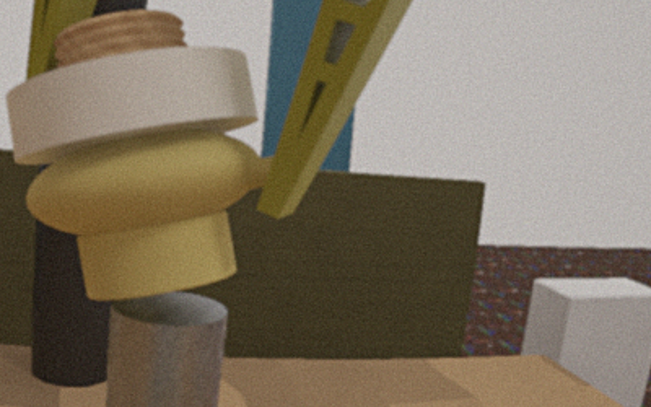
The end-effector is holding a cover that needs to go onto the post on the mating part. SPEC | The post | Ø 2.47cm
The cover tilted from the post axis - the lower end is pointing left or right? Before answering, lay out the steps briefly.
Lower end at x=162, y=284
50 mm back along its center line: x=122, y=53
If it were straight, that would be at x=179, y=45
The difference has a component of 58.4 px left
At about 4.76 px/mm, that's 58.4 / 4.76 = 12.3 mm
Its top leans asin(12.3 / 50) = 14° that way, so its lower end points right
=> Right
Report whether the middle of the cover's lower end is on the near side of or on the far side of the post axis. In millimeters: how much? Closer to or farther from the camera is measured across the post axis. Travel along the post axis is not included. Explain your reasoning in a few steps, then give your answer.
Lower end at x=162, y=284, post at x=169, y=307
Gap along the axis ≈ 4.6 mm
Pushed straight on, it lands at x=160, y=305
Its miss has a component of 1.5 px to the far side
Scale that way ≈ 1.38 px/mm
Offset = 1.5 / 1.38 = 1.1 mm
=> Far side, 1.1 mm
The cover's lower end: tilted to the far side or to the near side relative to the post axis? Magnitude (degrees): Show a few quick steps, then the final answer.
If it were straight, the cover would be seen about 75° from end-on
It's seen about 84° from end-on
Its top leans 84 - 75 = 9° to the far side, so its lower end points to the near side
=> Near side, 9°
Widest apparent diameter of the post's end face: 116 px
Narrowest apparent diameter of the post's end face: 34 px
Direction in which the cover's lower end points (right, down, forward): [0.17, 0.98, -0.05]
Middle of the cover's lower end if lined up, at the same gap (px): x=170, y=286
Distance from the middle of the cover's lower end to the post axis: 2.1 mm
